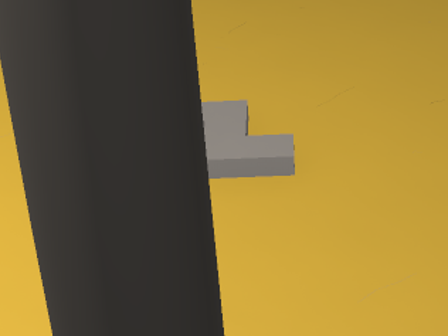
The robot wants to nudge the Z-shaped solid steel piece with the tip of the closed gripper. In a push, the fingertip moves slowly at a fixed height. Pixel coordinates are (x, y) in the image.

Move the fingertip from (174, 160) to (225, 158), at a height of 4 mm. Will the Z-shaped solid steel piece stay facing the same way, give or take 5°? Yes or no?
No
